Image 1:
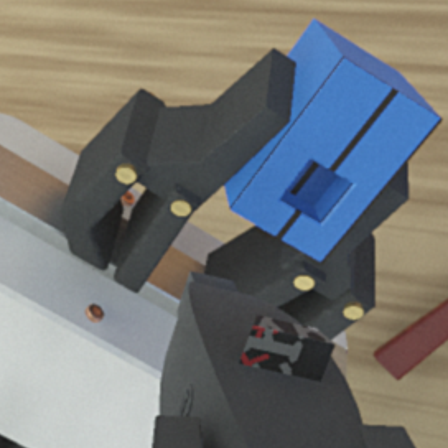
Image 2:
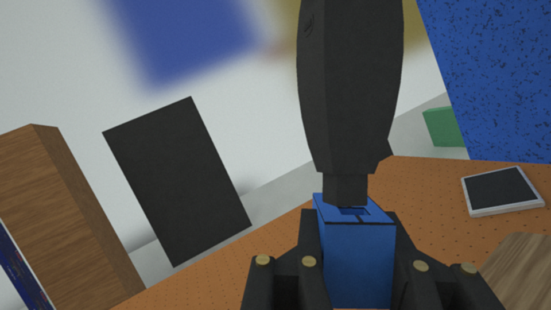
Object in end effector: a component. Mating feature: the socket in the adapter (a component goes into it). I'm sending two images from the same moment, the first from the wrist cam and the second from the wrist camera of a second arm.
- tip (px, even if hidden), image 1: (204, 295)
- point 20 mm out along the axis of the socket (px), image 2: (356, 158)
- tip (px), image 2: (344, 204)
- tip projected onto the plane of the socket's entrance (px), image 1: (200, 270)
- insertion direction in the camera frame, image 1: [0.07, -0.47, 0.88]
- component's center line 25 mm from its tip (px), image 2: (345, 118)
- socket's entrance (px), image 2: (353, 210)
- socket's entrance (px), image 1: (316, 192)

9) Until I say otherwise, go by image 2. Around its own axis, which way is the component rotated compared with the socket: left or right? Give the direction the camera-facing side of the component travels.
right

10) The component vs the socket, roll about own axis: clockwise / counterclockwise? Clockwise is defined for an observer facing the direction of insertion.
counterclockwise

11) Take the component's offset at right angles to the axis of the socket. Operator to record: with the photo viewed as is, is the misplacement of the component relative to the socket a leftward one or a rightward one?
Leftward
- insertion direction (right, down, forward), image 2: [-0.01, 0.99, 0.14]
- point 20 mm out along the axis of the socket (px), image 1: (335, 234)
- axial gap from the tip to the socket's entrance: 11 mm

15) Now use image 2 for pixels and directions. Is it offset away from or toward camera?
Toward

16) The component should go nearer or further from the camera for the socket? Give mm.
Further, 30 mm.

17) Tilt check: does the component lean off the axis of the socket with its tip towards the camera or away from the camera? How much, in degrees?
8.1° towards

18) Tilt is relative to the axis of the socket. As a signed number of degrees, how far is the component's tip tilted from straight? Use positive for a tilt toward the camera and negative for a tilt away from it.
+8.1°
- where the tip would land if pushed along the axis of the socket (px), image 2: (342, 239)

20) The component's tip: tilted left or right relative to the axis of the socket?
right

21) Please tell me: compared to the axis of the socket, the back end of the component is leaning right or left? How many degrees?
1.7° left
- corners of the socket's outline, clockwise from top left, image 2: (337, 205), (364, 206), (372, 214), (342, 214)
